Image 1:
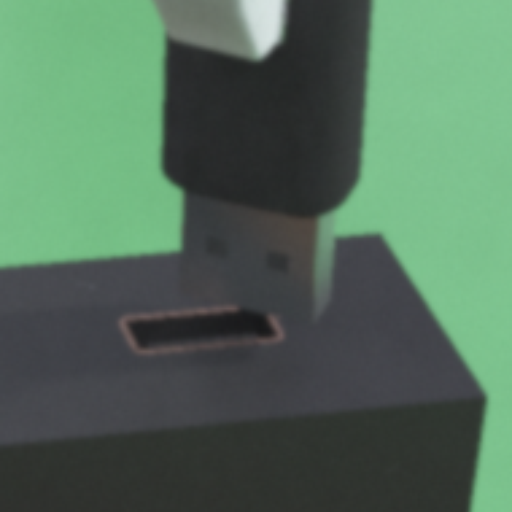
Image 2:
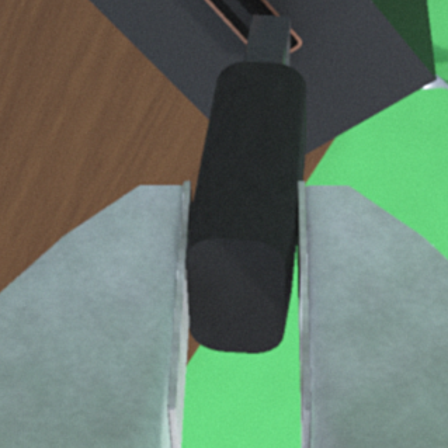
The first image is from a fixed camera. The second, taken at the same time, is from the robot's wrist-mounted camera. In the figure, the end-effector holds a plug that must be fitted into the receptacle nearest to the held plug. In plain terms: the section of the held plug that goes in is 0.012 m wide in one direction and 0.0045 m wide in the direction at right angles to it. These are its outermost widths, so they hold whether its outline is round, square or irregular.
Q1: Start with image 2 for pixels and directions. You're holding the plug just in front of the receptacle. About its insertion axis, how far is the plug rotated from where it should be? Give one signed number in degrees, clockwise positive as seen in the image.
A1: +38°
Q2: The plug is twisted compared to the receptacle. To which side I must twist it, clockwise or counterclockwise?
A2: Counterclockwise
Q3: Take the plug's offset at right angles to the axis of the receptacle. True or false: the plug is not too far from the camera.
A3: False
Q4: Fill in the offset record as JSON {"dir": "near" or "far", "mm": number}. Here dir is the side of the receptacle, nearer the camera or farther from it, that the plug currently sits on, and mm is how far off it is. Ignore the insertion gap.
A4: {"dir": "far", "mm": 3.5}
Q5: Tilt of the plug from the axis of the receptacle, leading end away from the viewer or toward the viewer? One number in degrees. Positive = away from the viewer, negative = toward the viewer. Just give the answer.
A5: 1
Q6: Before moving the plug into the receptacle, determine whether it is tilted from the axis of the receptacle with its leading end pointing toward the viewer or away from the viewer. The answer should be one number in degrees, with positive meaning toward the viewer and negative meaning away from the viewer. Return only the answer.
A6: -1
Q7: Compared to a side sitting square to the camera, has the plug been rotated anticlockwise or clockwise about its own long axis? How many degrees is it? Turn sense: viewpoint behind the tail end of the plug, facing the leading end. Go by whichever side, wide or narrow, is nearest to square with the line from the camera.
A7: anticlockwise, 7°
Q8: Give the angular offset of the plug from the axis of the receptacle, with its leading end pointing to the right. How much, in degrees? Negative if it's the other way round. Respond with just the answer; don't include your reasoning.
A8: 3
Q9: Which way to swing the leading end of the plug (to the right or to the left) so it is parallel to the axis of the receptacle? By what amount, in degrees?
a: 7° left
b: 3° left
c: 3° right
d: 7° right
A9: b
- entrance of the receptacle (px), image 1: (201, 329)
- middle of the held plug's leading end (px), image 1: (254, 297)
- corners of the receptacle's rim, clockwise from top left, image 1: (122, 320), (262, 307), (280, 338), (138, 351)
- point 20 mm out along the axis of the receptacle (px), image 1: (221, 123)
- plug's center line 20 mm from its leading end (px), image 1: (264, 93)
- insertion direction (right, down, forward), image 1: [-0.02, 0.85, 0.52]
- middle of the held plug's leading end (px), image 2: (271, 58)
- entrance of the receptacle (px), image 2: (252, 18)
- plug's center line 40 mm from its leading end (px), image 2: (236, 296)
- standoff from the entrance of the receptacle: 3.0 mm
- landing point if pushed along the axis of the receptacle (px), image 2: (271, 44)
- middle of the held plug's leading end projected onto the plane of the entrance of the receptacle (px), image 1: (251, 327)
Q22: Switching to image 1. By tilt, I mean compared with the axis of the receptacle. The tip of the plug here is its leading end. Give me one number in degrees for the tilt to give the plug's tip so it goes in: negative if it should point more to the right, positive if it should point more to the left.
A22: +3°
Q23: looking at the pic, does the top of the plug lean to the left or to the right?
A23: left
